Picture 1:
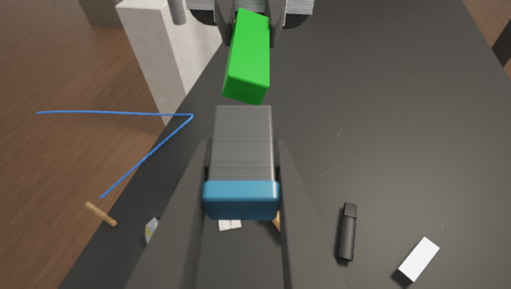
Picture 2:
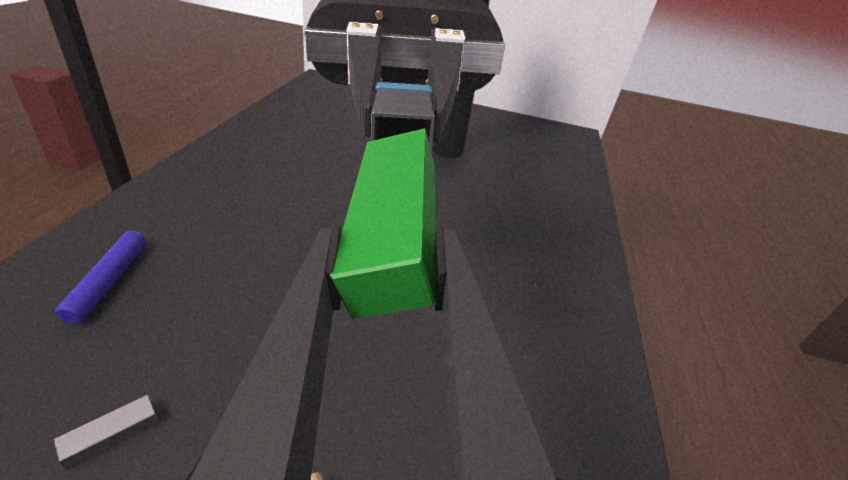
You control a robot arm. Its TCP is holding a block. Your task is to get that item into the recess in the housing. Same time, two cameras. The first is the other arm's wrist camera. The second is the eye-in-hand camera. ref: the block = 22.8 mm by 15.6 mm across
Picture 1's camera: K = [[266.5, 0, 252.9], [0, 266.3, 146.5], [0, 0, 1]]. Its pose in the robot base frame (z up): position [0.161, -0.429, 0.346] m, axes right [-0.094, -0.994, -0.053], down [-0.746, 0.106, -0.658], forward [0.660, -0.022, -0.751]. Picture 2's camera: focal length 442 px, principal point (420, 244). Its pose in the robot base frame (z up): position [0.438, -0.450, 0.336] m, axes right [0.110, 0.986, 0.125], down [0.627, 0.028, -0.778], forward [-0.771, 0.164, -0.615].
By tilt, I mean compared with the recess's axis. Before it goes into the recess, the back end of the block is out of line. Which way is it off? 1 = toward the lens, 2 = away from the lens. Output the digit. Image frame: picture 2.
2
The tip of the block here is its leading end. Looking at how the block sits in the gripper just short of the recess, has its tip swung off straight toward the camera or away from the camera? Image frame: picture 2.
Its tip has swung 4° toward the camera.
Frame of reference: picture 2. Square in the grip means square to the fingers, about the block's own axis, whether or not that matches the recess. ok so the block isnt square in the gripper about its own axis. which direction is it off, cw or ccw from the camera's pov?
ccw
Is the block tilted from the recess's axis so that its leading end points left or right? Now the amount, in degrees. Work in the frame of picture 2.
2 degrees right
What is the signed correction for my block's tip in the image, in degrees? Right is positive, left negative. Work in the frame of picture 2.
-2°
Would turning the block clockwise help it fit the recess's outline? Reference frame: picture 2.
Yes.
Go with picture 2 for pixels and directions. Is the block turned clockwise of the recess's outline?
No.
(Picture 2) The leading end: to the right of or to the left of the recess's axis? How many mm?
0.0 mm
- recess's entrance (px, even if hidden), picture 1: (244, 118)
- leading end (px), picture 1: (244, 92)
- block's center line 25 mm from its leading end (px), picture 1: (247, 65)
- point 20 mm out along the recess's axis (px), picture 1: (244, 90)
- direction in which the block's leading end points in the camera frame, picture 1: [-0.04, 0.77, -0.63]
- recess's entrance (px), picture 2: (402, 136)
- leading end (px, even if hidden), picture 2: (401, 152)
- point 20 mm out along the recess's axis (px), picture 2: (401, 153)
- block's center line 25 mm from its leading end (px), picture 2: (397, 183)
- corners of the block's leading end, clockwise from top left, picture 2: (370, 142), (423, 129), (432, 162), (381, 174)
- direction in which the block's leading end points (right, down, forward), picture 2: [0.02, -0.59, 0.81]
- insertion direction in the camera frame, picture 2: [-0.02, -0.54, 0.84]
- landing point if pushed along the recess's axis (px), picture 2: (402, 136)
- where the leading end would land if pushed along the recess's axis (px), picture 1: (244, 118)
